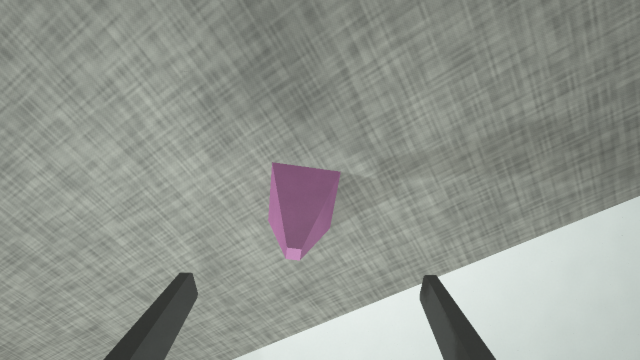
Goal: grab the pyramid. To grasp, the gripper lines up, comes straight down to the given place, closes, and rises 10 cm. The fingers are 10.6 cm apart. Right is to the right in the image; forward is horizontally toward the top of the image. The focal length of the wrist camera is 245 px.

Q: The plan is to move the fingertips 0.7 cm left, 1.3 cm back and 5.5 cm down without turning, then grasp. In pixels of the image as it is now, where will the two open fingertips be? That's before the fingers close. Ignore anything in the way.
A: (226, 234) and (378, 235)

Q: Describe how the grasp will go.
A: It's held firmly, and lifts cleanly.

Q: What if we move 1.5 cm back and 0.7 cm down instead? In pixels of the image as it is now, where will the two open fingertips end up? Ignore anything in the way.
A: (207, 294) and (412, 296)

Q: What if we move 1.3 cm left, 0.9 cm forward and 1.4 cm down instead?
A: (178, 248) and (387, 250)
